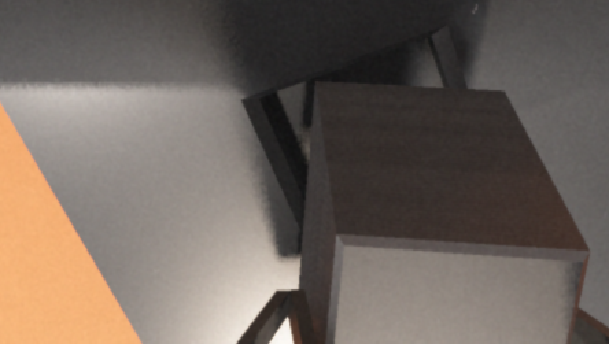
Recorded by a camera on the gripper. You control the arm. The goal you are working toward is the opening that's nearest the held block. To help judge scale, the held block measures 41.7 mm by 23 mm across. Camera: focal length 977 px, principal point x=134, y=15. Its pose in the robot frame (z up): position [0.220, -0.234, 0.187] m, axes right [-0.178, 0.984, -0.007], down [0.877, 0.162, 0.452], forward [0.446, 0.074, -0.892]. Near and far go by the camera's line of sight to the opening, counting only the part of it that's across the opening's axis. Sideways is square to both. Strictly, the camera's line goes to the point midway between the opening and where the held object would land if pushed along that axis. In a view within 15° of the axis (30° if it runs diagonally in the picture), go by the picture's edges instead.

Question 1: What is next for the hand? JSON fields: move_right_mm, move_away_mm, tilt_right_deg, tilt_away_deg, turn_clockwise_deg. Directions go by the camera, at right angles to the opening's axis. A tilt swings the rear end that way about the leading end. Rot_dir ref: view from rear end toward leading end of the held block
{"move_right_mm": 1.7, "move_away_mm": 0.5, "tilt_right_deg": 4, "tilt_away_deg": 7, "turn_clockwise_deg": -24}

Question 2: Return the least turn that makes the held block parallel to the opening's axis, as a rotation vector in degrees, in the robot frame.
[-7, 4, 0]

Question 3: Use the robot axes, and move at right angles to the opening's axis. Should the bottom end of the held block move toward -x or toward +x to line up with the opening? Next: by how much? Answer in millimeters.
-x, 0.5 mm

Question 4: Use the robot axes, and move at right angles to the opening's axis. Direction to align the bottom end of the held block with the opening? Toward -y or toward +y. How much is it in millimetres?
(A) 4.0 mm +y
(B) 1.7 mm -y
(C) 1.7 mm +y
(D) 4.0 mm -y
C

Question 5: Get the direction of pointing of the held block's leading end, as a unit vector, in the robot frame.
[0.06, 0.12, -0.99]

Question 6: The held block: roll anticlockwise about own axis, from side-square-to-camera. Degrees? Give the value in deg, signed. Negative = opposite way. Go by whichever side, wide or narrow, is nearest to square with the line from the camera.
-17
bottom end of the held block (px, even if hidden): x=390, y=224
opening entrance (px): x=394, y=196
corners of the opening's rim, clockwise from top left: x=260, y=106, x=435, y=43, x=516, y=278, x=359, y=326
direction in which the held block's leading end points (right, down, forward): [0.11, -0.37, 0.92]

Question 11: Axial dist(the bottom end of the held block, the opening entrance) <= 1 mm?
no
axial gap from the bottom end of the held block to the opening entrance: 5.7 mm
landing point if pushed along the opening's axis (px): x=381, y=197
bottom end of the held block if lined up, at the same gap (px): x=404, y=222
